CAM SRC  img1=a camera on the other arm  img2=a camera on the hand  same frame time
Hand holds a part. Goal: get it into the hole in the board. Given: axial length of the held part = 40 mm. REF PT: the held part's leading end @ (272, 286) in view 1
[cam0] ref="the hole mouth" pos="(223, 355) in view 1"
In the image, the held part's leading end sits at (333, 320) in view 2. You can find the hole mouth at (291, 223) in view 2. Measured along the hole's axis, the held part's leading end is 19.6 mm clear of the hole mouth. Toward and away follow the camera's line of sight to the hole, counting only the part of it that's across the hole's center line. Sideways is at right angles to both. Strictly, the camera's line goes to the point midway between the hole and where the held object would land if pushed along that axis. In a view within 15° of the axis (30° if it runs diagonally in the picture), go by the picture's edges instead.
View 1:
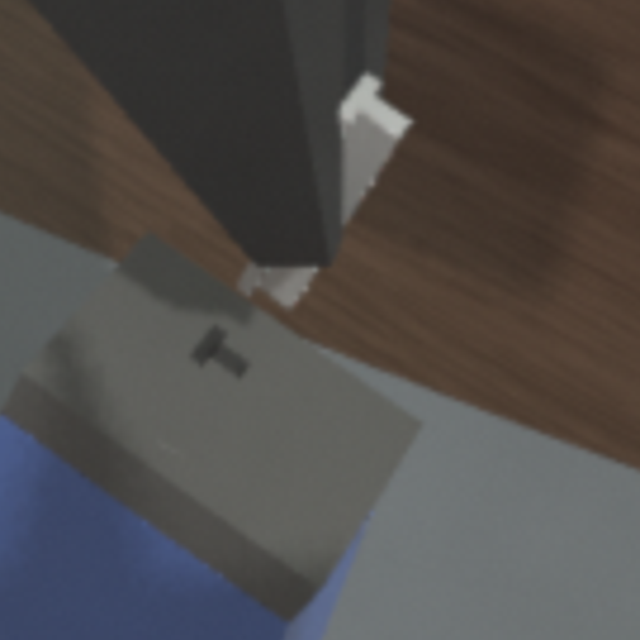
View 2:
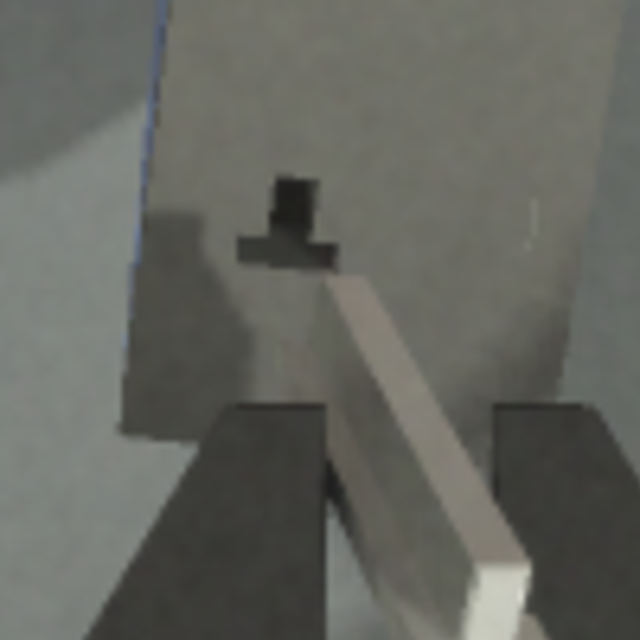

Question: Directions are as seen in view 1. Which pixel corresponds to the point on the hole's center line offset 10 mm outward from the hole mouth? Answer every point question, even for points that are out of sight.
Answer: (249, 315)

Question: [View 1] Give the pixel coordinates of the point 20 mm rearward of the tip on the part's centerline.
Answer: (321, 205)

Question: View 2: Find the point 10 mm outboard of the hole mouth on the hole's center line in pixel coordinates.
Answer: (296, 272)

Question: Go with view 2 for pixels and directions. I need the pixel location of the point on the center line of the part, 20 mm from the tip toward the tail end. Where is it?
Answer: (401, 455)

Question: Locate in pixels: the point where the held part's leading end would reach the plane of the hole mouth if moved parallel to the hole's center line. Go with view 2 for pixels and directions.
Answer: (318, 219)

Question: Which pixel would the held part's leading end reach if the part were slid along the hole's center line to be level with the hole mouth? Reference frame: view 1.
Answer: (220, 366)

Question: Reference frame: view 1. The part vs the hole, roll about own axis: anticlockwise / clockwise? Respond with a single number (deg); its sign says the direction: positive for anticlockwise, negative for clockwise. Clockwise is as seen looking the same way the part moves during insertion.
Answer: -2.0

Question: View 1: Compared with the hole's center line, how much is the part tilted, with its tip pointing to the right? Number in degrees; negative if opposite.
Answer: +0.7

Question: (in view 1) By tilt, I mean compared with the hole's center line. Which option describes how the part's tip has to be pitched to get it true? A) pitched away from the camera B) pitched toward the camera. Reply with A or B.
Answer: B

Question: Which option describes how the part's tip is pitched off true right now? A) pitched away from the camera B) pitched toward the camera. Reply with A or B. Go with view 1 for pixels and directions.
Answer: A

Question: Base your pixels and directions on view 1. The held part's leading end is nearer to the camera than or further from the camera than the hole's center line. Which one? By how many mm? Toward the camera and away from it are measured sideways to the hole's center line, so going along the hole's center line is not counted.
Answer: 2 mm nearer

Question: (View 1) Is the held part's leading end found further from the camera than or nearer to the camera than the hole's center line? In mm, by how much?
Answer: 2 mm nearer

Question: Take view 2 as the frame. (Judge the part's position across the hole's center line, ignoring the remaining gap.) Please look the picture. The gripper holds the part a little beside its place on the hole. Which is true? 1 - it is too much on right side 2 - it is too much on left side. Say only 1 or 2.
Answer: 1
